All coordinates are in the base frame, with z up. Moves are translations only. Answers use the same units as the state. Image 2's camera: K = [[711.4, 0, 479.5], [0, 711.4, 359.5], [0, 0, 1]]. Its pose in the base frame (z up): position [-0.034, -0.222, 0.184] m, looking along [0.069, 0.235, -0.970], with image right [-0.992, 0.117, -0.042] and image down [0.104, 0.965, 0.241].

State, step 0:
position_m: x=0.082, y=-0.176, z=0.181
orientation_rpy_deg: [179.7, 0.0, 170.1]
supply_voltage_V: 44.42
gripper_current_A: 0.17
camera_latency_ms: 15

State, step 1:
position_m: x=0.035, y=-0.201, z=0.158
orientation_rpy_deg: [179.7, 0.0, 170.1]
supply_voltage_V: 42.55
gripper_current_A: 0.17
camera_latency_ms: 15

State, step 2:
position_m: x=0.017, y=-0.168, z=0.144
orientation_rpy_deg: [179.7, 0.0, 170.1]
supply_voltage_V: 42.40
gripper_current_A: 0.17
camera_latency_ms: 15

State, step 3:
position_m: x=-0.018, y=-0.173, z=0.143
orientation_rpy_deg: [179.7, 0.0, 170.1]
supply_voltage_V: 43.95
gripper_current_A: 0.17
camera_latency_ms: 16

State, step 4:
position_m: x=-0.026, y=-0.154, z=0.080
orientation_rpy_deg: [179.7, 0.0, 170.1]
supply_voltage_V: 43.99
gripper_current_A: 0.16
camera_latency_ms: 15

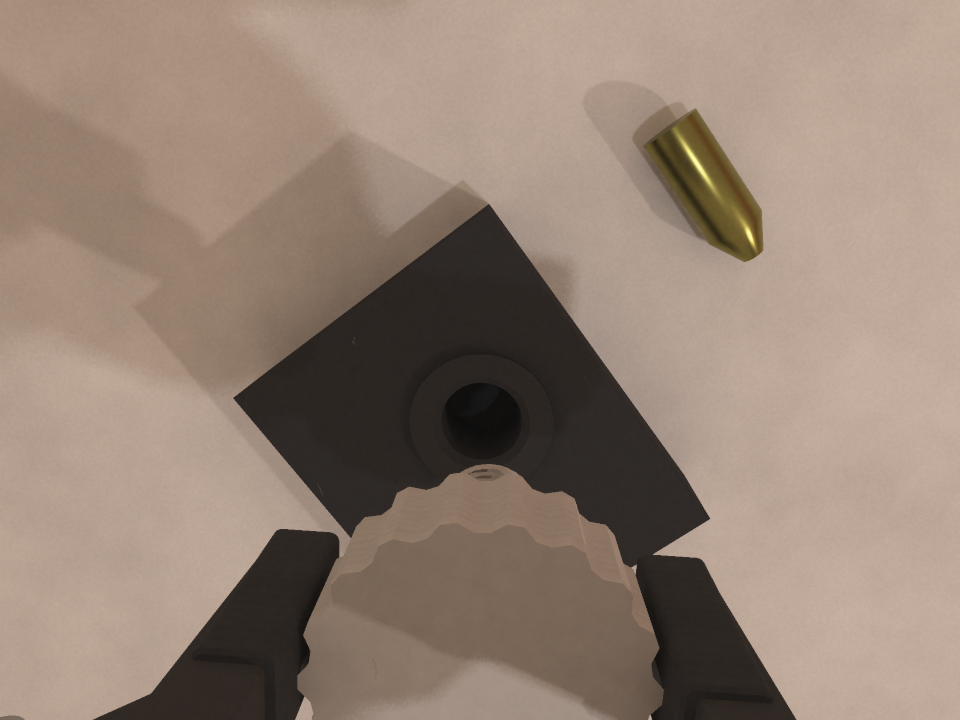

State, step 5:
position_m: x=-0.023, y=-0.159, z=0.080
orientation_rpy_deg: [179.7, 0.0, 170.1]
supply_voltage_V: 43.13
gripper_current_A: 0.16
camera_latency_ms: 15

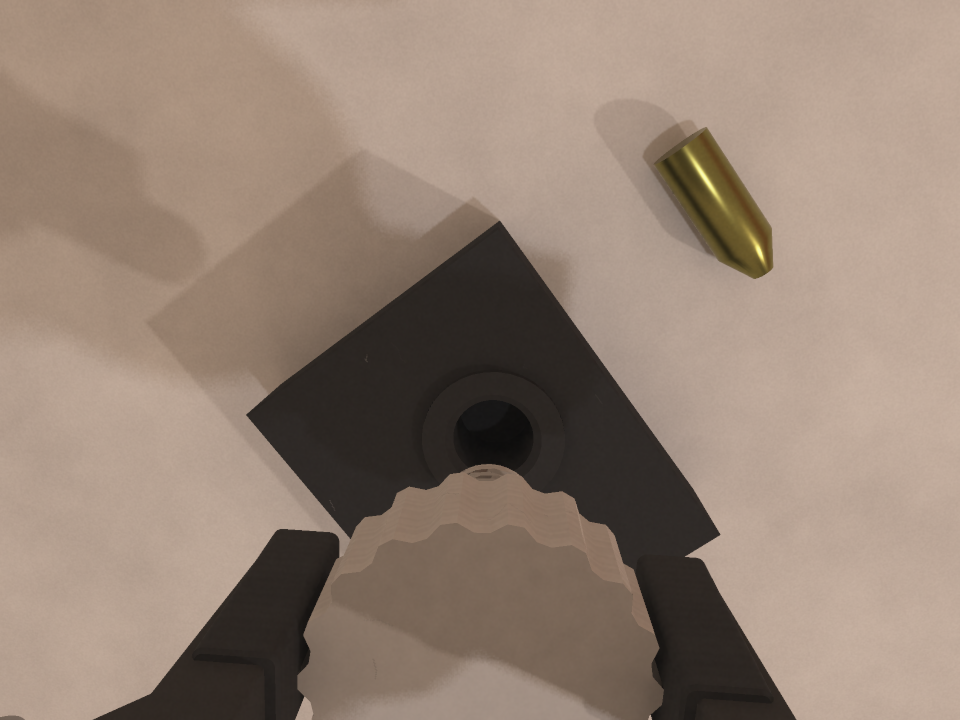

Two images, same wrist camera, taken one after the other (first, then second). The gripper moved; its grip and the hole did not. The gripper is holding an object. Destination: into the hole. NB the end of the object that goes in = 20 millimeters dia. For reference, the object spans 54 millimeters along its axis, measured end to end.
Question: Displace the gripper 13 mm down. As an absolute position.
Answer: x=-0.023, y=-0.159, z=0.067

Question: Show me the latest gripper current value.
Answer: 0.16 A

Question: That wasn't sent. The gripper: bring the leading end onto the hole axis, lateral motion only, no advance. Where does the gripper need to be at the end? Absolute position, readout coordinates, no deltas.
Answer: x=-0.023, y=-0.159, z=0.080
